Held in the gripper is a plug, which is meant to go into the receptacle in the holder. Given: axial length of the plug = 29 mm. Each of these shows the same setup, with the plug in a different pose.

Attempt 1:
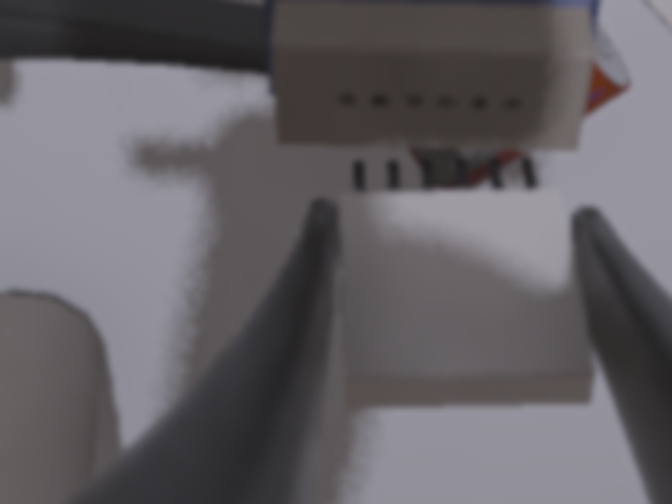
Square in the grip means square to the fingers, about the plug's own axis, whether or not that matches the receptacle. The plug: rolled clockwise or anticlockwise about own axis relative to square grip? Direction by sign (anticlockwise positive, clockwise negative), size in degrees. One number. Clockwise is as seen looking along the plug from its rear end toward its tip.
0

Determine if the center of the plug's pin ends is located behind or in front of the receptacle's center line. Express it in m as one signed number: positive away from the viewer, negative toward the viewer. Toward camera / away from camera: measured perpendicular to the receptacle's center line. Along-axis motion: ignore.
+0.002

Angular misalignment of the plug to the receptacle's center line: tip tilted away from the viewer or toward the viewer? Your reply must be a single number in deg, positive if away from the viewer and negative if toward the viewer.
+6

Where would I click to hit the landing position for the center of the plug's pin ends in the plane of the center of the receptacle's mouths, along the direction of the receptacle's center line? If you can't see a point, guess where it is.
(442, 118)

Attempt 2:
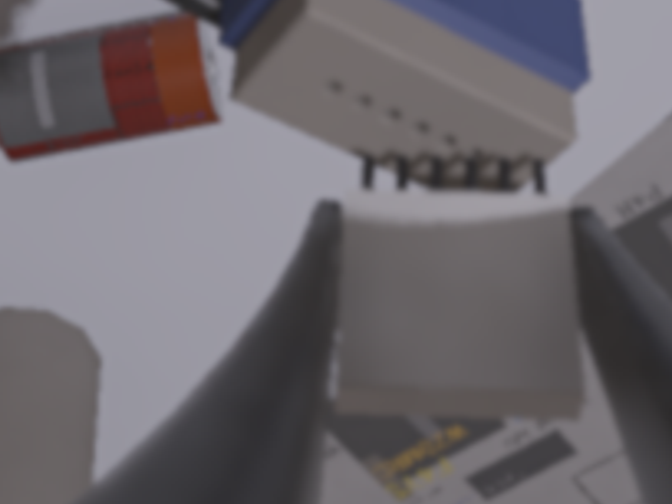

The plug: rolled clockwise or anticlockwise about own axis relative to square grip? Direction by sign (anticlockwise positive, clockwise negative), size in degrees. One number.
0

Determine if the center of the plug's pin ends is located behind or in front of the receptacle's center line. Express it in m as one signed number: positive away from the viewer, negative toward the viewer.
+0.004

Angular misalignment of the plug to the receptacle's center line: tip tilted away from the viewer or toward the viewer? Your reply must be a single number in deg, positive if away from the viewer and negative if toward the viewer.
+1

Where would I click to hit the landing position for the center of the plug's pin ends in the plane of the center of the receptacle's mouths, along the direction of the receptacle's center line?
(453, 146)

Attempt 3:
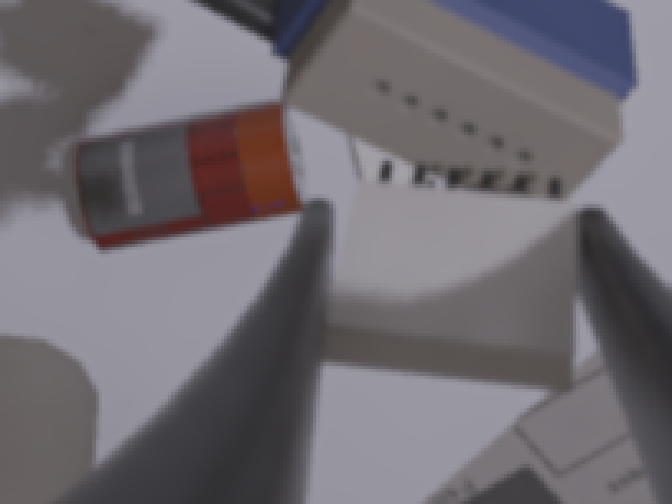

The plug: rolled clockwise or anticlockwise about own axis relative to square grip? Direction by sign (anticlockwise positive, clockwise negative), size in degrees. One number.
-1

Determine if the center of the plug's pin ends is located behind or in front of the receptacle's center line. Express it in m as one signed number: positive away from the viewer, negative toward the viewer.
+0.004

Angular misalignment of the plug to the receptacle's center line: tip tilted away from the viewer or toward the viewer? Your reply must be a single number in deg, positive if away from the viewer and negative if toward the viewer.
+10

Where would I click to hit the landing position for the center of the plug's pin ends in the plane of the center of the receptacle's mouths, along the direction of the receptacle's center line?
(471, 151)

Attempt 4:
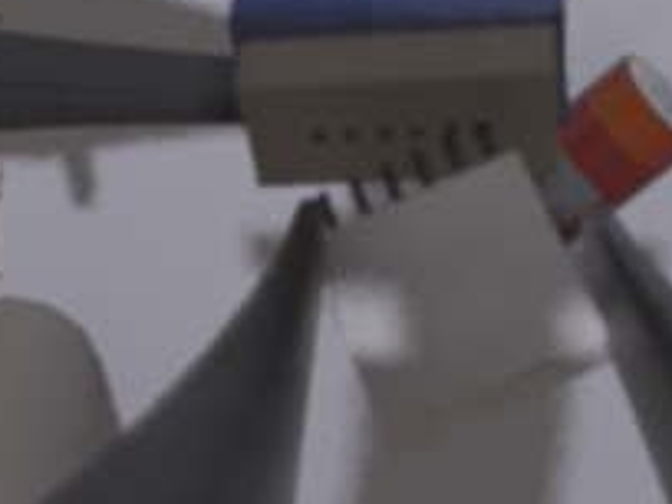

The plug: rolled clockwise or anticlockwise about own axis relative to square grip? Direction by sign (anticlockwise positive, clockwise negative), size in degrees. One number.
+18

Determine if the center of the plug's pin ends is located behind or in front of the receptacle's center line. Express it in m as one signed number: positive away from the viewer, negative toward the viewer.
0.000

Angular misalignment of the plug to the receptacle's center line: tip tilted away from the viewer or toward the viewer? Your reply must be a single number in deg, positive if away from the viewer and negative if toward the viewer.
-3

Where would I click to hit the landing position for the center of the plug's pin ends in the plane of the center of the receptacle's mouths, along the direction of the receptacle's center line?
(400, 132)

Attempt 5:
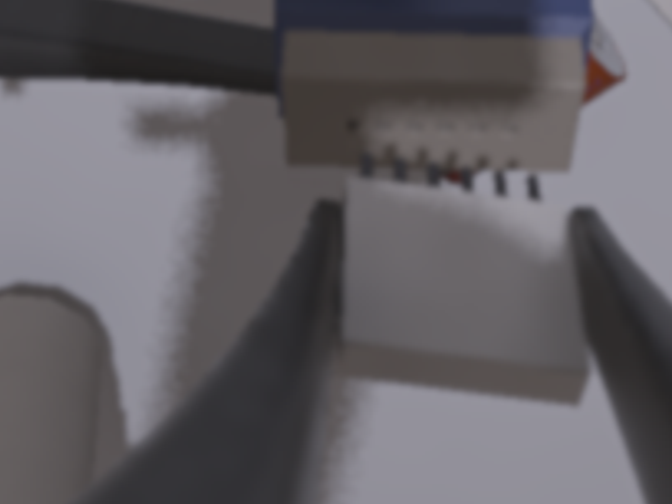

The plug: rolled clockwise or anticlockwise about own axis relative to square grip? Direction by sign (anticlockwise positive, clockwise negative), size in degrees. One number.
-8

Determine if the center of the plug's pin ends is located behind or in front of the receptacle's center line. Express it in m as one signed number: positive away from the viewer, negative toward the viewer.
-0.006

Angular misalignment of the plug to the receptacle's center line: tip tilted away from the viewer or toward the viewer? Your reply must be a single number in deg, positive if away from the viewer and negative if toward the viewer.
+13

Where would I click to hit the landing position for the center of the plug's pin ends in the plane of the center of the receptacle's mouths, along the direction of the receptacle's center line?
(448, 93)
